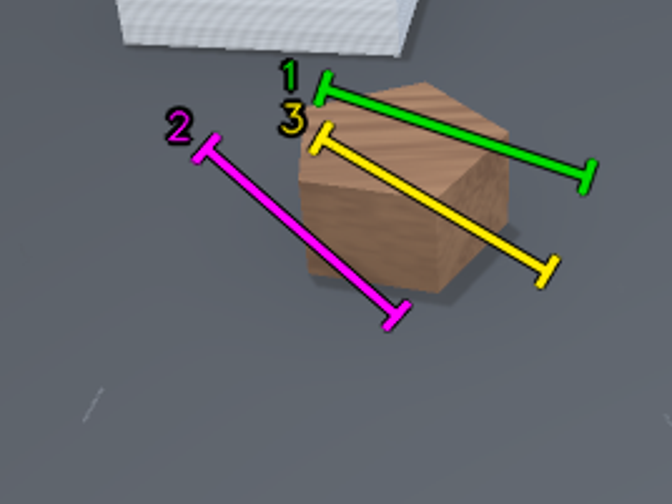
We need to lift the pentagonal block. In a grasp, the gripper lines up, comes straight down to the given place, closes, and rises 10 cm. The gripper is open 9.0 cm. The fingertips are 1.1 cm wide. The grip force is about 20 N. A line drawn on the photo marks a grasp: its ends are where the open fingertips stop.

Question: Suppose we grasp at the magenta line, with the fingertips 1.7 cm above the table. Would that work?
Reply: No
